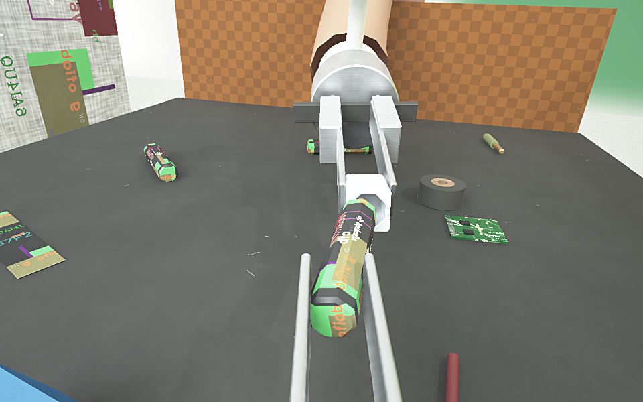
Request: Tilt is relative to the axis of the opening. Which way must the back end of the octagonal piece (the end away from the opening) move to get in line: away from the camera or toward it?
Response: Toward it
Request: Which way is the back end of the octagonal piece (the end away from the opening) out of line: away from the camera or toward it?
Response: Away from the camera
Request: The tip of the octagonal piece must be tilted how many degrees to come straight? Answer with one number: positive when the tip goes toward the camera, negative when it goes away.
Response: -7°
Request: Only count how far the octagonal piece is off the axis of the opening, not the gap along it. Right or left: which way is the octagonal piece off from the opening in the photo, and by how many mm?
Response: Left, 4.5 mm
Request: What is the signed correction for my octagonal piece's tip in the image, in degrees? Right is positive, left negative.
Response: -11°
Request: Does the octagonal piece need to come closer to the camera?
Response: No.
